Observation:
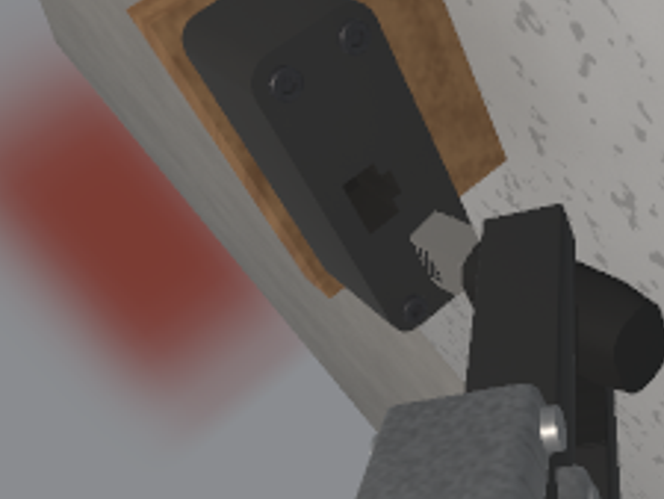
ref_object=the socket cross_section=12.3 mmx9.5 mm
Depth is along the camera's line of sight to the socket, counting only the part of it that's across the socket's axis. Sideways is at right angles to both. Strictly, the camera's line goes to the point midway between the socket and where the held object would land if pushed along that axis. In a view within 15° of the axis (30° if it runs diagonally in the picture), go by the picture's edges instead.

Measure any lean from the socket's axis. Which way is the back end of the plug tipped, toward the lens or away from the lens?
Away from the lens
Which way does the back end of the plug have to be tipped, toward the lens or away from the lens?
Toward the lens
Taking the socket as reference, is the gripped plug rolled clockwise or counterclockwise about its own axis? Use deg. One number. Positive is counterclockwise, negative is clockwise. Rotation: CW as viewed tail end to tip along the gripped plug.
0
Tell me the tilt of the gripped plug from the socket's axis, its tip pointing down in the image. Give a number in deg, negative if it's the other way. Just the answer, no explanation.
6
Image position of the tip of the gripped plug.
(434, 247)
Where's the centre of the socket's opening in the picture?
(371, 199)
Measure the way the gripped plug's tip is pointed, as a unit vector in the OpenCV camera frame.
[-0.71, -0.36, 0.60]
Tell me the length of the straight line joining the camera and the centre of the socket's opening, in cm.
18.1 cm
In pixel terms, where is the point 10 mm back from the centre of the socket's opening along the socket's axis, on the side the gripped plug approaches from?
(400, 219)
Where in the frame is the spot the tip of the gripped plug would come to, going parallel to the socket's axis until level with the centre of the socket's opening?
(368, 201)
